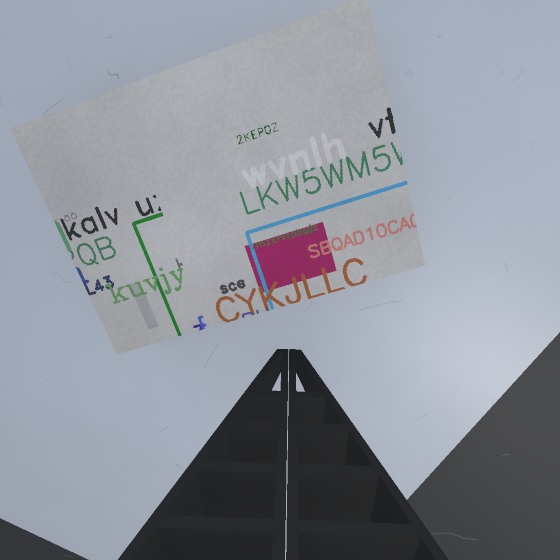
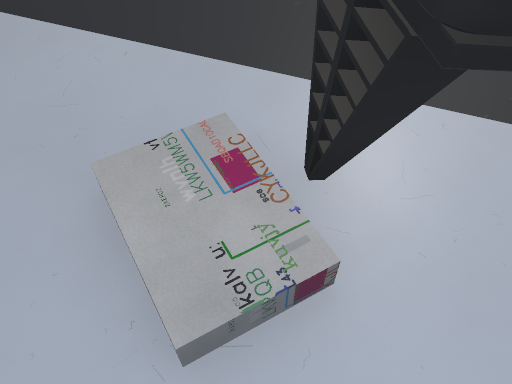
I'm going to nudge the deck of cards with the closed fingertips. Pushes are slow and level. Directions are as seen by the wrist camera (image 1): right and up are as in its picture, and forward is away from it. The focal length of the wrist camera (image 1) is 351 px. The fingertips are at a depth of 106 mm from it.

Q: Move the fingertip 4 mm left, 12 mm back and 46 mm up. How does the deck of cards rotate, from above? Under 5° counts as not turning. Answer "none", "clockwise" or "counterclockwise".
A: counterclockwise

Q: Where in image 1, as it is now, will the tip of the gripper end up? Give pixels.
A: (276, 196)
